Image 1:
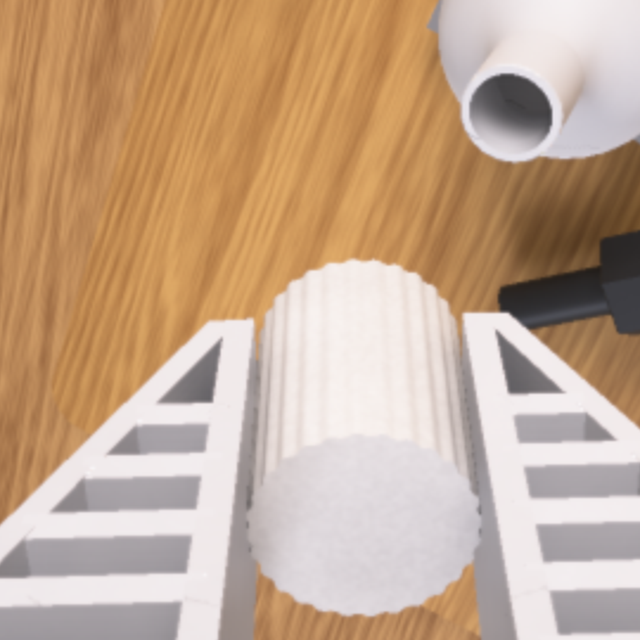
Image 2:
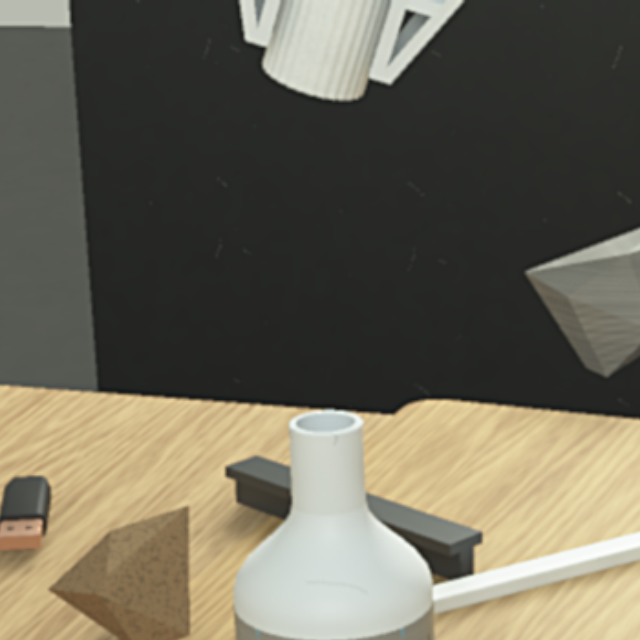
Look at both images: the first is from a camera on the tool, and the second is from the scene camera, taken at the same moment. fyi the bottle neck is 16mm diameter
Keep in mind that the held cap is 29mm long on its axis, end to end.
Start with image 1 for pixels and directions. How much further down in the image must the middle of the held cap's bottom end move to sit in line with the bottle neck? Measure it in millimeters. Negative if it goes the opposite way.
1
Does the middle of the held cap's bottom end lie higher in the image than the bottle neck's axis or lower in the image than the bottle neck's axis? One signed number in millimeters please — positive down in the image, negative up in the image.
-1
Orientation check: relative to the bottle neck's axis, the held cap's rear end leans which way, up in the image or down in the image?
down
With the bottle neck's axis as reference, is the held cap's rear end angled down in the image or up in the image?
down
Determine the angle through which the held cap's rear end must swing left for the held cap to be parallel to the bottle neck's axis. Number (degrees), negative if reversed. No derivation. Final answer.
19
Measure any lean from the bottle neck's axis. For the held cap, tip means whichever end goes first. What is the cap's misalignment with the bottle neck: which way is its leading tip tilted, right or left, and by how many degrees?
Left, 19 degrees
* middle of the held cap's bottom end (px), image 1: (359, 344)
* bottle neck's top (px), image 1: (510, 114)
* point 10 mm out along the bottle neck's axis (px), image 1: (495, 137)
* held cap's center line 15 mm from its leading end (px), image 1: (361, 432)
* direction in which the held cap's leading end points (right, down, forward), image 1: [-0.02, -0.45, 0.89]
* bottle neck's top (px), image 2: (325, 422)
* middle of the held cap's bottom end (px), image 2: (313, 78)
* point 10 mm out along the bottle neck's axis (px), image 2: (323, 378)
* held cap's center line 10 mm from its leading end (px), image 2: (326, 33)
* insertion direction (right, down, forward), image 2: [0.06, 0.94, 0.33]
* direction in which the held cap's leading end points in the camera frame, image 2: [-0.26, 0.86, 0.44]
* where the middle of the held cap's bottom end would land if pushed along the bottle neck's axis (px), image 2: (327, 421)
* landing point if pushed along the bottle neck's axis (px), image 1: (513, 109)
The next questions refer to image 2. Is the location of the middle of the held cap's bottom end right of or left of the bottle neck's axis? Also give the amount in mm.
1 mm right
